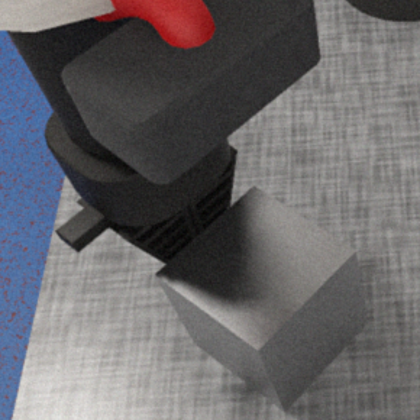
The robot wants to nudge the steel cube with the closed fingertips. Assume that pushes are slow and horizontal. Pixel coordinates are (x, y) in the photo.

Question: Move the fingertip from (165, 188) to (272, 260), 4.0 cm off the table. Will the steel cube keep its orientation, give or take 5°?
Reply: No

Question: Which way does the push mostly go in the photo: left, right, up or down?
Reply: right
